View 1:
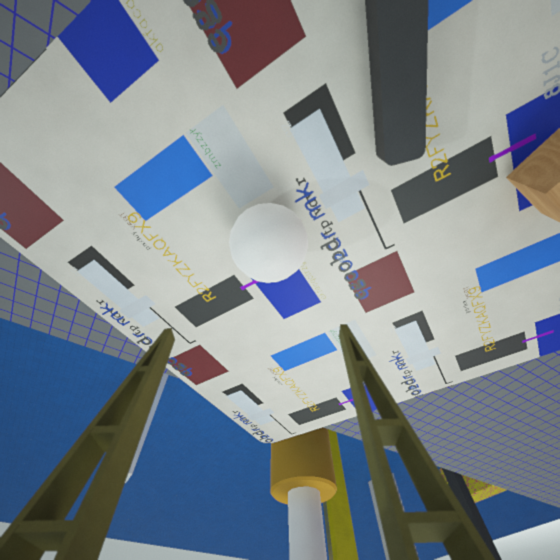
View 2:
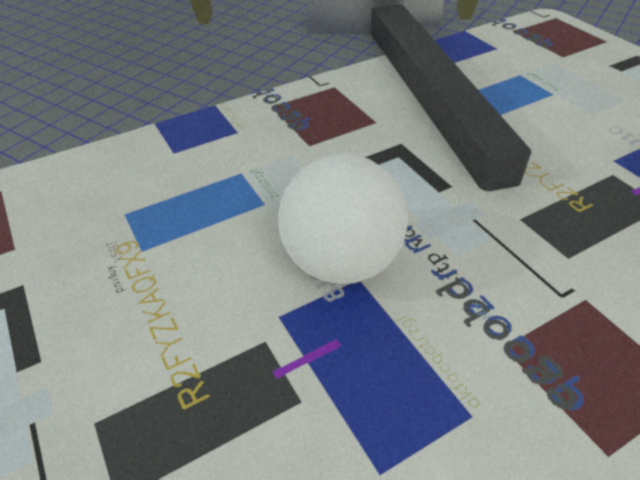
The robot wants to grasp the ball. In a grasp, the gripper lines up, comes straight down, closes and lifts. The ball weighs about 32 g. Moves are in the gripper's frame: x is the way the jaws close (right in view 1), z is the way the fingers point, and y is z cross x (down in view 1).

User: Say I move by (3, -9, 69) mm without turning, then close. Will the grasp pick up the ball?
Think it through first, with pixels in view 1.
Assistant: Open fingertips: (210, 235) and (324, 232)
Their height above the table: 29 mm
Way in: clear.
The fingers overlap it by 17 mm from their tips.
Width at the pads: 43 mm
Once gripped, the pads press on it about 20° from head-on.
Weight: about 32 g
Center of mass: (268, 243), 8 mm horizontally from the middle of where it's gripped
The pads can hold that.
Answer: Yes.
